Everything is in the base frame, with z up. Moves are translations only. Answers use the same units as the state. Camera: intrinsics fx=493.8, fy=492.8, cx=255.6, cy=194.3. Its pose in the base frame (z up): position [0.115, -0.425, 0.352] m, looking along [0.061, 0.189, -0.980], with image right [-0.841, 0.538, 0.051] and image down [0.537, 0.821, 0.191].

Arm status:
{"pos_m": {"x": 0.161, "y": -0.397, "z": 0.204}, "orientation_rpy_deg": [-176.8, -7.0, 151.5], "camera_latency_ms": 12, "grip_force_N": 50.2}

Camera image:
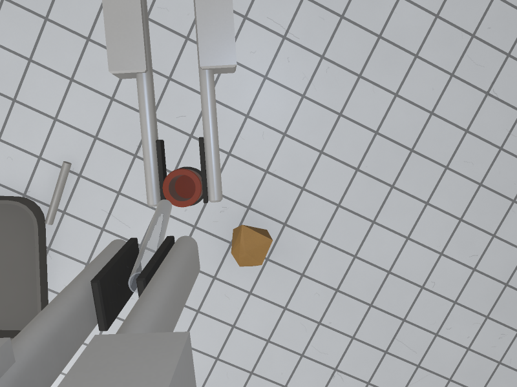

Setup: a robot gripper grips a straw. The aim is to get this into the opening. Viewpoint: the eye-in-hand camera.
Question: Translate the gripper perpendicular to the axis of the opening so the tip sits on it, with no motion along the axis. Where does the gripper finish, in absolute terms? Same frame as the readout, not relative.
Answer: {"x": 0.151, "y": -0.400, "z": 0.203}
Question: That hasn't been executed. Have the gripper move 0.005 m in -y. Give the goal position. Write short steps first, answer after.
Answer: Now at {"x": 0.161, "y": -0.397, "z": 0.204}
Move by {"x": 0.000, "y": -0.005, "z": 0.000}
x: 0.161 + 0.000 = 0.161
y: -0.397 - 0.005 = -0.402
z: 0.204 + 0.000 = 0.204
Final answer: {"x": 0.161, "y": -0.402, "z": 0.204}
